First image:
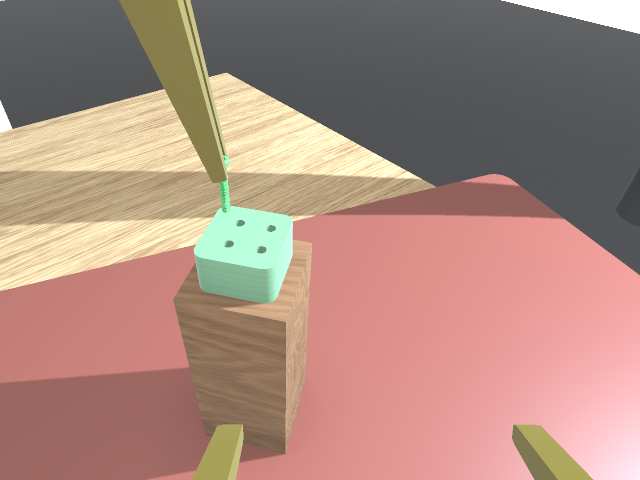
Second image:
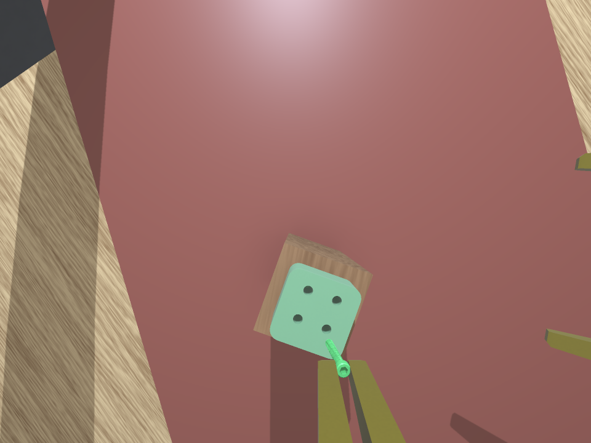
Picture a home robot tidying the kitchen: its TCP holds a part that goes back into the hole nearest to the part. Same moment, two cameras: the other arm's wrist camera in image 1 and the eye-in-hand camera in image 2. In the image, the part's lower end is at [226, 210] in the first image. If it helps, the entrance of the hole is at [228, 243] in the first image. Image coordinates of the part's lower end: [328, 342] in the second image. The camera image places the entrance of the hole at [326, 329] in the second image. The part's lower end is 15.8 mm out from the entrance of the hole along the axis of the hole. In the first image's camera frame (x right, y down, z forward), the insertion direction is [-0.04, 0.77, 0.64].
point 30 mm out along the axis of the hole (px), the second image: [335, 360]
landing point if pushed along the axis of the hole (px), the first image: [229, 242]
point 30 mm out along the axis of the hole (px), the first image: [221, 179]
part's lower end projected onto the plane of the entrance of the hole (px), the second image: [325, 328]
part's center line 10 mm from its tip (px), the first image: [224, 189]
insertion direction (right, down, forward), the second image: [0.00, -0.01, 1.00]
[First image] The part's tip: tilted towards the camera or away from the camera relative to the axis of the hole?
away
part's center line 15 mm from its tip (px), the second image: [337, 359]
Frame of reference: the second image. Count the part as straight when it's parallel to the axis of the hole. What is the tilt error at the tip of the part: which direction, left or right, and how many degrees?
Left, 5°
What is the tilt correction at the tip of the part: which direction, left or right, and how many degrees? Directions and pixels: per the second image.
Right, 5°
